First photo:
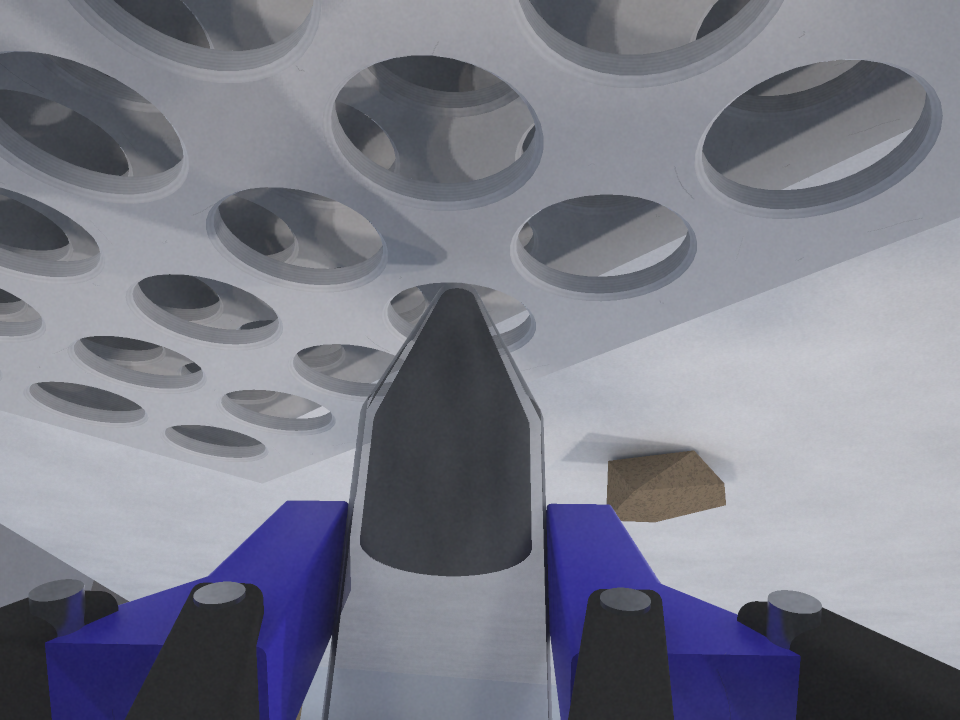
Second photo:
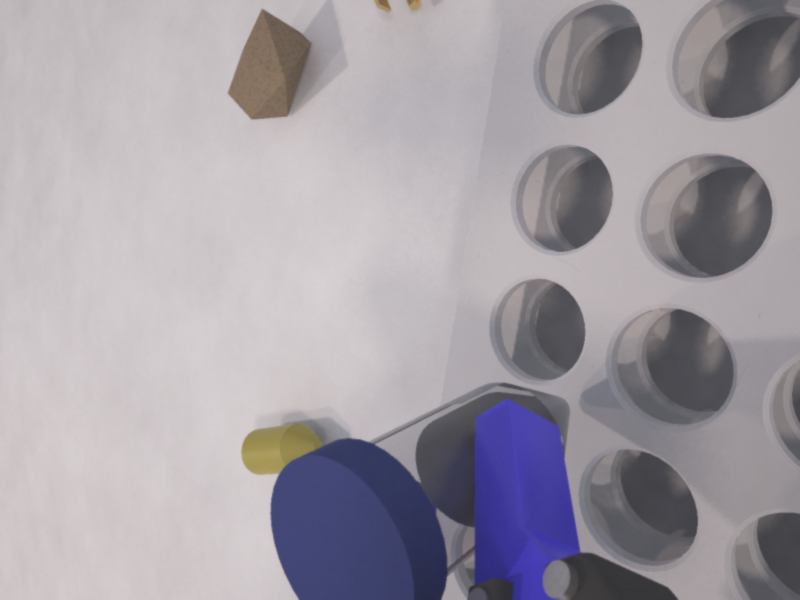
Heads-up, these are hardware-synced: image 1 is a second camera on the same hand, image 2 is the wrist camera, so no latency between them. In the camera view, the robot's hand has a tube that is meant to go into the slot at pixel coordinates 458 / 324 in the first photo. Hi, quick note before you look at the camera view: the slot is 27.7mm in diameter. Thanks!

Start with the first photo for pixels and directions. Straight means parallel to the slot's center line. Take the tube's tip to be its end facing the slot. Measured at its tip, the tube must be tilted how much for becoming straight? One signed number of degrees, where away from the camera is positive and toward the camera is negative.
-8°
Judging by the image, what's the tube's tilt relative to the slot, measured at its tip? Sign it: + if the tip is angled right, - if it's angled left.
-2°
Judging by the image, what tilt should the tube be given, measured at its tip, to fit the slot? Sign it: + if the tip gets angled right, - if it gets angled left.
2°
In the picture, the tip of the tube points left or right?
left
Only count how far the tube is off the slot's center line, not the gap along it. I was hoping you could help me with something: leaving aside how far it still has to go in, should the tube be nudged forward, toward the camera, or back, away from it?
back
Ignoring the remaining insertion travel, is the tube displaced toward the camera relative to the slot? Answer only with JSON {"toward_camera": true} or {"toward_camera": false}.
{"toward_camera": true}
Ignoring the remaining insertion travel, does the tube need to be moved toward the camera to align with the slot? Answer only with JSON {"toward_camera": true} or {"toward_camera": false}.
{"toward_camera": false}
